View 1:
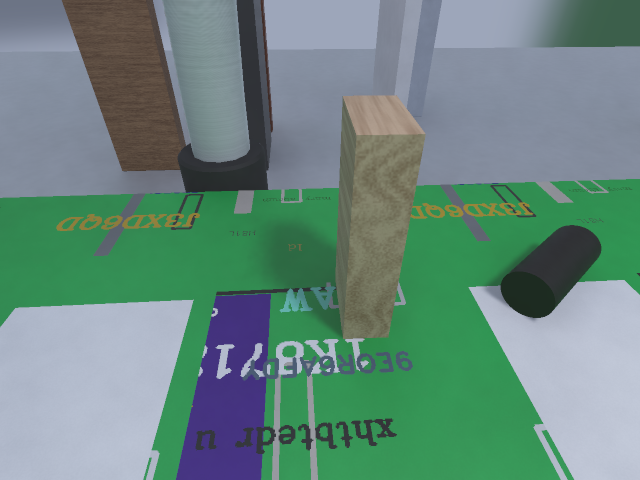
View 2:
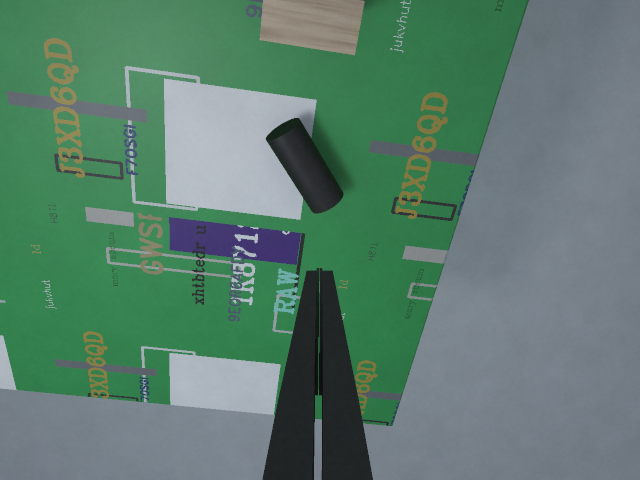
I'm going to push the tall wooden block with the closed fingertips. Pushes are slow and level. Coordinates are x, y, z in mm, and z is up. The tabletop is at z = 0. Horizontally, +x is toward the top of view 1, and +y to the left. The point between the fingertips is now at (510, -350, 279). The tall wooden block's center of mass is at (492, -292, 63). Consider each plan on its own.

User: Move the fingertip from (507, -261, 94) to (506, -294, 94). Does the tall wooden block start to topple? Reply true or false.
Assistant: true

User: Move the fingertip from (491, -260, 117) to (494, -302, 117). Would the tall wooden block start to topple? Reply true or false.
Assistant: true
